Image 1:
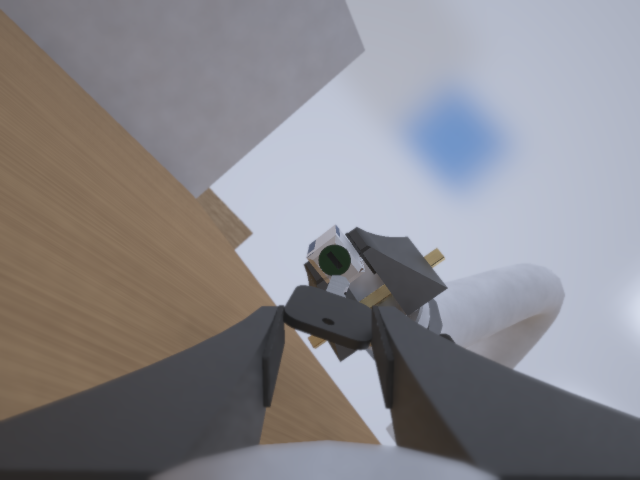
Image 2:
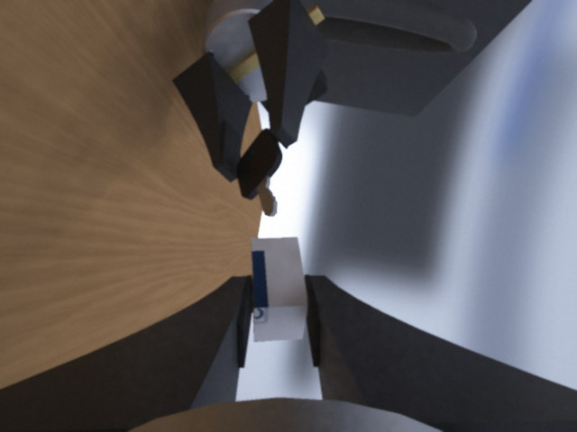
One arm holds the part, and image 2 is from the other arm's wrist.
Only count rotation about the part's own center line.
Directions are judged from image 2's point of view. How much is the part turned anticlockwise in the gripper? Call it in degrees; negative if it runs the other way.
17

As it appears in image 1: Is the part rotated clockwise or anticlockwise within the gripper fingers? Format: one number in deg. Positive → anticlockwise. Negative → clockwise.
-17

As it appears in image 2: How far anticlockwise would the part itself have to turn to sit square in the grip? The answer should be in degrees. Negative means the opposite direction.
-17

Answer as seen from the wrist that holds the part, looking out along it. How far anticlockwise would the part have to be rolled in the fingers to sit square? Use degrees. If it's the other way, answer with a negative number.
17
